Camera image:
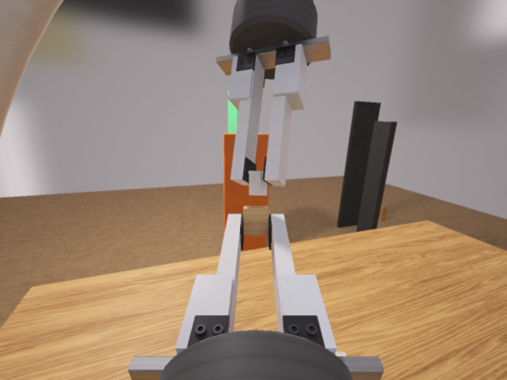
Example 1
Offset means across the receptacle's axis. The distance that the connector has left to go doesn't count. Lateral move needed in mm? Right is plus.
-1.9 mm

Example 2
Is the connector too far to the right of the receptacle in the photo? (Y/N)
Y

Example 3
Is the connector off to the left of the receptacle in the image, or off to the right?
It's off to the right.
